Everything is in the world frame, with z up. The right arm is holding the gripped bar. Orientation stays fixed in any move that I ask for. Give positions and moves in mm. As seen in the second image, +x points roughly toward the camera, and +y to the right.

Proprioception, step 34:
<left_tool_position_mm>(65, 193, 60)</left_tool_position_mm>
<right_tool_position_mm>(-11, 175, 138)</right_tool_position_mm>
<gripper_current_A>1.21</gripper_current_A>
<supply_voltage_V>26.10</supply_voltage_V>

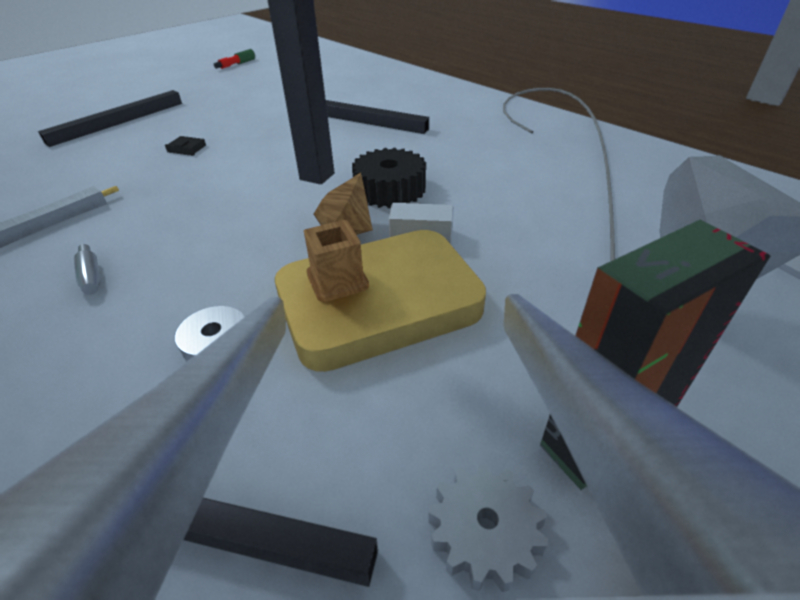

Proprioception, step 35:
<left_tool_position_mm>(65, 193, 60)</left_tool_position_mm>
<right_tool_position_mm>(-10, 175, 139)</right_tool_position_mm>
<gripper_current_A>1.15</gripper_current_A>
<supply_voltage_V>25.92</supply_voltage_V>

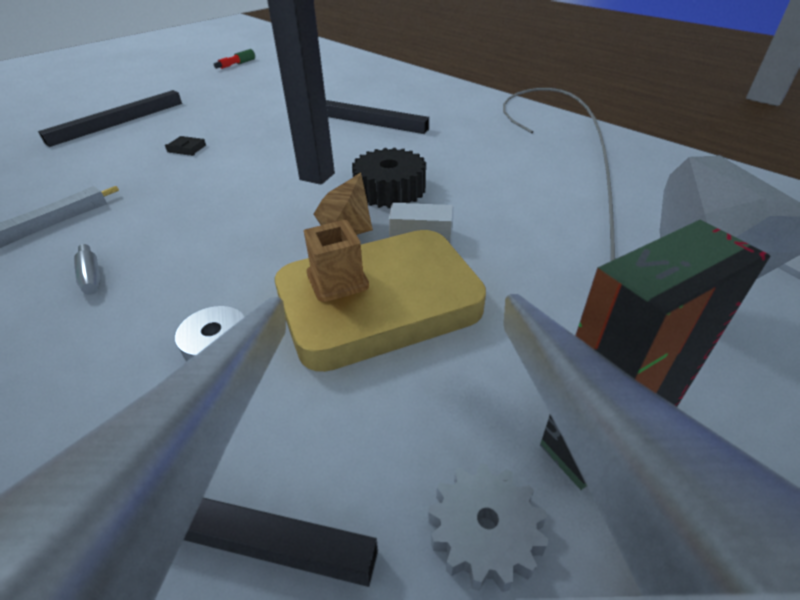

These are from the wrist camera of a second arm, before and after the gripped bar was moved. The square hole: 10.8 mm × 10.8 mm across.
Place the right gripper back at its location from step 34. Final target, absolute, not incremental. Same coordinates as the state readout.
(-11, 175, 138)
